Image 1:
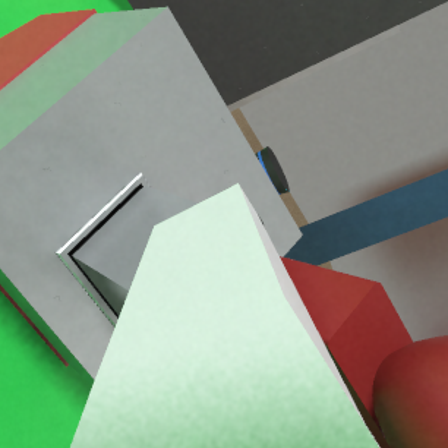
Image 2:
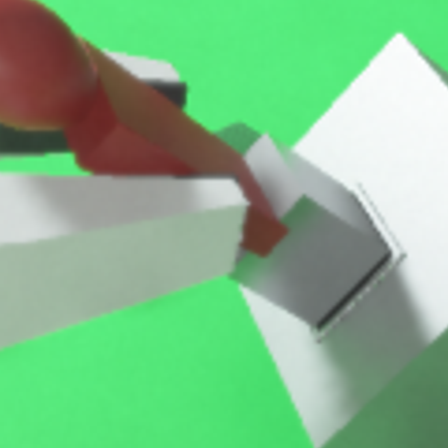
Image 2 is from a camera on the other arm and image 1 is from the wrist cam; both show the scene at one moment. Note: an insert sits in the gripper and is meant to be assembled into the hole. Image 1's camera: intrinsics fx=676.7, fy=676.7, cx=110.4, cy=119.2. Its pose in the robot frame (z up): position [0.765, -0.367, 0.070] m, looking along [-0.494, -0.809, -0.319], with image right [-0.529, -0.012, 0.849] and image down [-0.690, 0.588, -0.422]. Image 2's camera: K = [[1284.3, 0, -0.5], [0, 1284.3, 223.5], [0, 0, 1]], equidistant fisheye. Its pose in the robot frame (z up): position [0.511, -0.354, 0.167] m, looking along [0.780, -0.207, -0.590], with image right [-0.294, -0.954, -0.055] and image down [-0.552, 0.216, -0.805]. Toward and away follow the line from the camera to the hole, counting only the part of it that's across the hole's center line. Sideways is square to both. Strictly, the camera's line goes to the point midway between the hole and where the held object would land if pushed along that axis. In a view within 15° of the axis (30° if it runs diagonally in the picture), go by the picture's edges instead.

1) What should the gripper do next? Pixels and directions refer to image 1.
It's lined up and straight, so guide it straight in.
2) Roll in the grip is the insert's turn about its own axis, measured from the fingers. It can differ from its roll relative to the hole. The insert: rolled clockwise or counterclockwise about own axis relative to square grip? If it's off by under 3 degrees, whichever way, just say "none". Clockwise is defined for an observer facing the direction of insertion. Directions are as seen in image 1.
none
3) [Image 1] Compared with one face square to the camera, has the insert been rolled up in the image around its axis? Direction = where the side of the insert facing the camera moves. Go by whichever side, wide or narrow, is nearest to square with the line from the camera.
yes
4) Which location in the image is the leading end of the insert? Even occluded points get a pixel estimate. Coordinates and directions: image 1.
(133, 254)
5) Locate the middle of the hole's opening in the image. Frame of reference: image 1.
(131, 253)
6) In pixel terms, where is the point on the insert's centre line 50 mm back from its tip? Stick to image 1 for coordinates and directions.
(315, 349)
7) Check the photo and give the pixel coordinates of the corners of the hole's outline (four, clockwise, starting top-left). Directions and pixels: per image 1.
(66, 253), (140, 182), (189, 253), (122, 324)
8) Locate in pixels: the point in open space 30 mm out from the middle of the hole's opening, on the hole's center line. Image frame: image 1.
(222, 301)
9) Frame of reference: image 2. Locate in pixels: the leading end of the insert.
(333, 257)
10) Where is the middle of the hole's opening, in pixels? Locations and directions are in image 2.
(336, 259)
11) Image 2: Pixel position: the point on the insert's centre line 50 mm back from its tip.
(141, 136)
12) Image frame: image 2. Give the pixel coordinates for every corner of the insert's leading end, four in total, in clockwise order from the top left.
(349, 192), (387, 252), (316, 324), (283, 262)
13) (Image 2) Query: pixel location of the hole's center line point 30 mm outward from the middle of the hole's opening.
(227, 191)
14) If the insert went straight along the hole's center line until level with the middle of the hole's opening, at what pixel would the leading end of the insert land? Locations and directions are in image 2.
(336, 259)
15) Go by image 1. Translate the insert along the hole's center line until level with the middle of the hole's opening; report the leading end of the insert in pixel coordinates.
(131, 253)
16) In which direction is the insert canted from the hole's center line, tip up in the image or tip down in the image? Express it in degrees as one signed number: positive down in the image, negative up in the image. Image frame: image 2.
0
